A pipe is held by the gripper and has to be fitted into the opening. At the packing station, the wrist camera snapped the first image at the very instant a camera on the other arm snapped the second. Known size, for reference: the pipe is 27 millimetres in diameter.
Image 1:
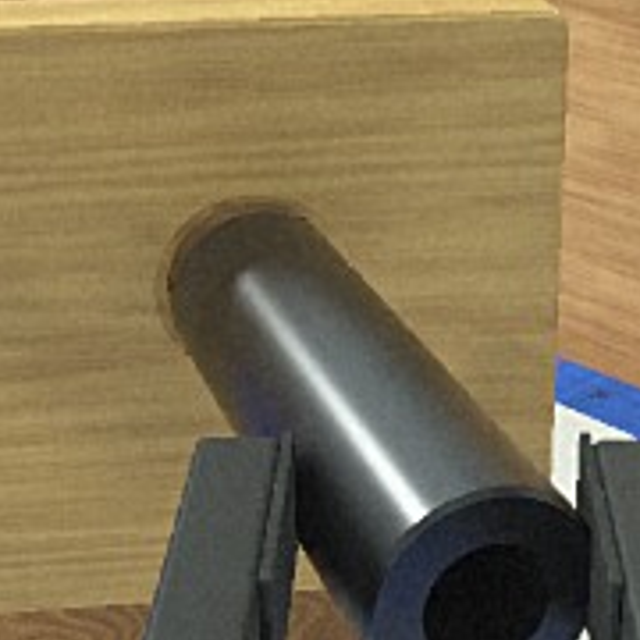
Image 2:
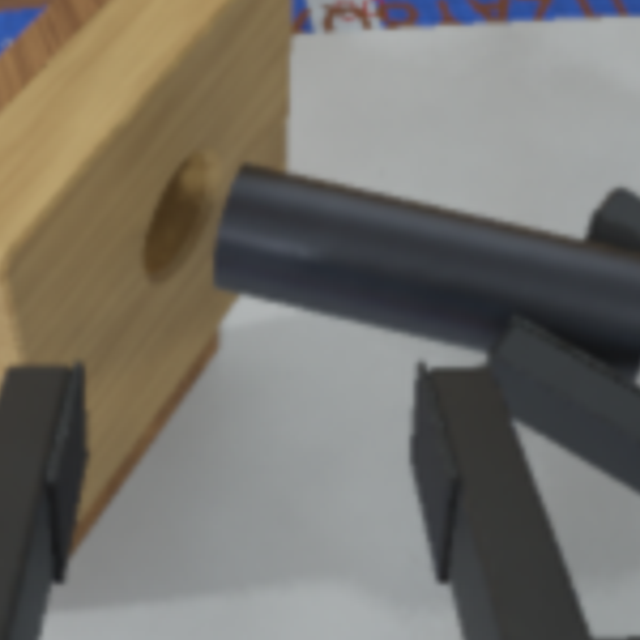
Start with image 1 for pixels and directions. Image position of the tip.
[258, 296]
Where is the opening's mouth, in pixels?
[255, 288]
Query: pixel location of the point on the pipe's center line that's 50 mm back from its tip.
[368, 444]
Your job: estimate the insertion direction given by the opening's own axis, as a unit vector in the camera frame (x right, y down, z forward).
[-0.13, -0.35, 0.93]
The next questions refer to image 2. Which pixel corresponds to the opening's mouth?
[182, 216]
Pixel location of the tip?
[232, 226]
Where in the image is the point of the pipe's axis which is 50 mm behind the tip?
[469, 281]
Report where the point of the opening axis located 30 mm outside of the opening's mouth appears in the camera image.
[308, 270]
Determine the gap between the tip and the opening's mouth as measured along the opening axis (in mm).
12.2 mm
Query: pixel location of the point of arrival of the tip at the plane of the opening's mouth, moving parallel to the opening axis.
[181, 204]
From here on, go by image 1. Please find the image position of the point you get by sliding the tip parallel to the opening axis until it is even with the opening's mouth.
[254, 266]
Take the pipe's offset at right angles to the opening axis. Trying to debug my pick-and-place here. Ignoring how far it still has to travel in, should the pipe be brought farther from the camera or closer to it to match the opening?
Farther
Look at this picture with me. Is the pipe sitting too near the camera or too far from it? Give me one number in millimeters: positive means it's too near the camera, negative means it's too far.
+3.8 mm
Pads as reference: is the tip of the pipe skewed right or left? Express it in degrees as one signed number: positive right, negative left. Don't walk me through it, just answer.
-21
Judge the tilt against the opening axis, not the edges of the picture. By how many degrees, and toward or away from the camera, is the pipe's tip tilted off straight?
2 degrees, toward the camera.
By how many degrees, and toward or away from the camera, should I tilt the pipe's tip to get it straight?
2 degrees, away from the camera.
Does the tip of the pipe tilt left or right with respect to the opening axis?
Left
